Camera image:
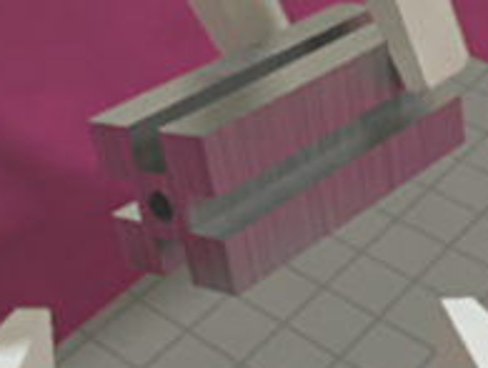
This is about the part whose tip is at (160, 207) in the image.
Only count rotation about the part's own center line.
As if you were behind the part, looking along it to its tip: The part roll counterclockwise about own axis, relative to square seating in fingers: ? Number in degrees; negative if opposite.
+23
